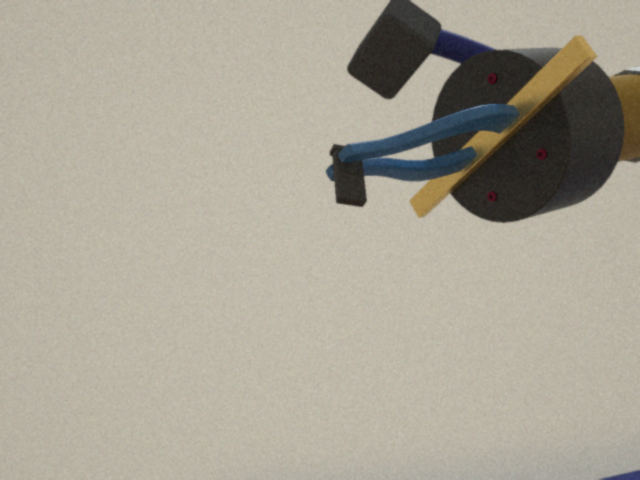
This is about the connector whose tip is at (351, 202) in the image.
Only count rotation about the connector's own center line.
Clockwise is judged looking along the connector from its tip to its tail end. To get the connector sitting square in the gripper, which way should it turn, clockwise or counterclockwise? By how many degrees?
clockwise, 7 degrees
